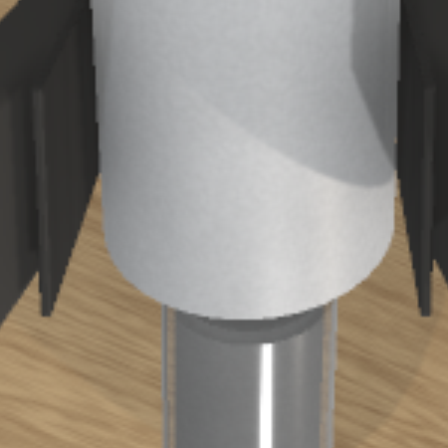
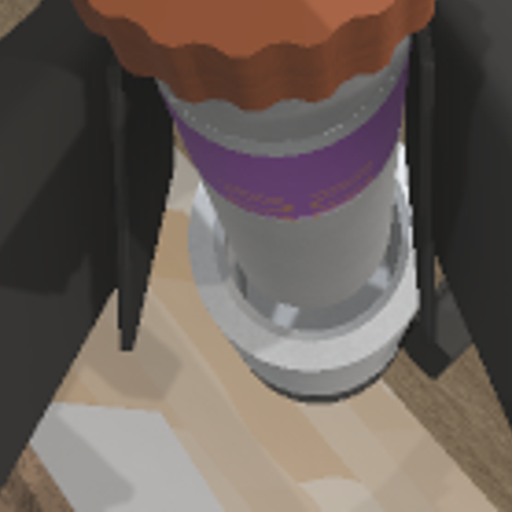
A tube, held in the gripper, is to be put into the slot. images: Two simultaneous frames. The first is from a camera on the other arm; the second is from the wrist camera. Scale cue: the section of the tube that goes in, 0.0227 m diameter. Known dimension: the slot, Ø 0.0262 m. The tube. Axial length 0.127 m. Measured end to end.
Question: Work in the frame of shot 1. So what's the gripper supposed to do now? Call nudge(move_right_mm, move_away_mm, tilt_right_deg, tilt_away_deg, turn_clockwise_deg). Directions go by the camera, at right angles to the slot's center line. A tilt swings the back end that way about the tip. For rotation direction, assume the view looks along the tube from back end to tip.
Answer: nudge(0.1, -0.1, 1, 0, 0)
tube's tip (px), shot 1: [250, 271]
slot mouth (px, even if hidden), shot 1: [249, 212]
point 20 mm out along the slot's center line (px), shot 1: [251, 344]
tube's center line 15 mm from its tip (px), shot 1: [248, 368]
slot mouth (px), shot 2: [312, 230]
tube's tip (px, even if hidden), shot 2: [310, 221]
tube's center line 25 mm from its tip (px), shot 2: [304, 182]
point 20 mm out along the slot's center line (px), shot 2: [309, 206]
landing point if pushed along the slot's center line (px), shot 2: [311, 231]
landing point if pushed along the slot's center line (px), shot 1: [249, 211]
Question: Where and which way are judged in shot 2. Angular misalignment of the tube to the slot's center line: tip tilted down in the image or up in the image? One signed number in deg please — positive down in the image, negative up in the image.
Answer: +1.3
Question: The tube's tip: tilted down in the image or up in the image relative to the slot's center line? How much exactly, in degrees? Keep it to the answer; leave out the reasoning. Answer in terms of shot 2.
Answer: 1.3° down
